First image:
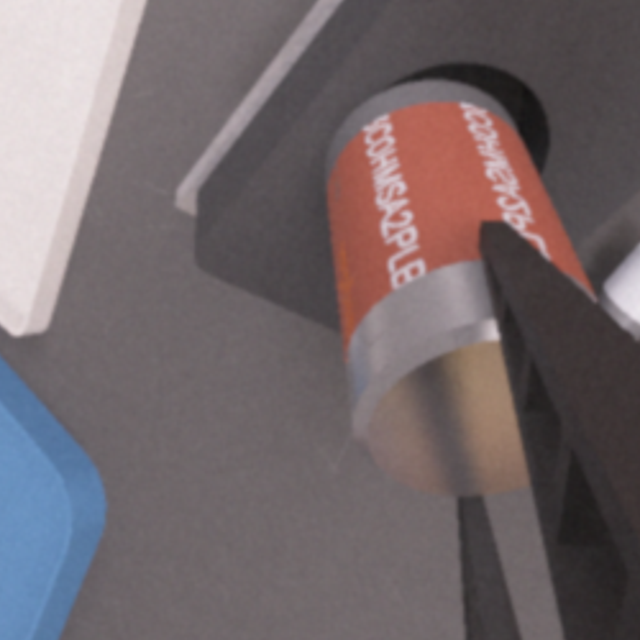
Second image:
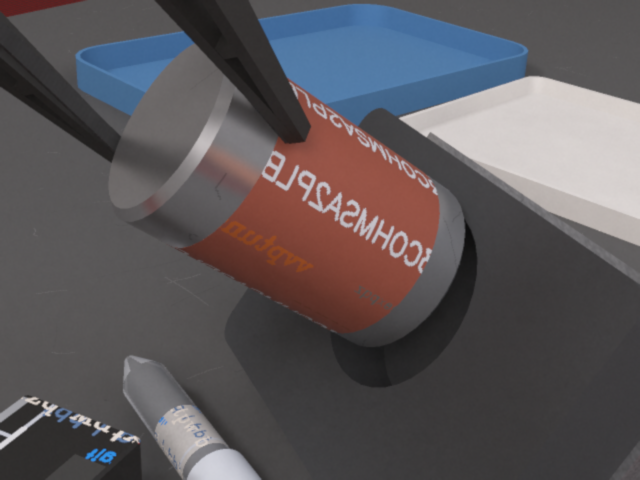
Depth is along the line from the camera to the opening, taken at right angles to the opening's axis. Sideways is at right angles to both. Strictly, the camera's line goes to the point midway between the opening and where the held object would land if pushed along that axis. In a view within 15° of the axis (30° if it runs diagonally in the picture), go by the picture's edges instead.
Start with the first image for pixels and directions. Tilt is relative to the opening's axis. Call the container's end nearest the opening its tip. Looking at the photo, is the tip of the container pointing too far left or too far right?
It's pointing too far right.
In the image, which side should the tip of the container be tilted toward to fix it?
Left
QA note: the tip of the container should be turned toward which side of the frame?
Left
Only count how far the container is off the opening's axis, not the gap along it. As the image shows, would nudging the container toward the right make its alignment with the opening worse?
No
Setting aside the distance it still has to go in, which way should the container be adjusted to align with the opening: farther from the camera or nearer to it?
Farther
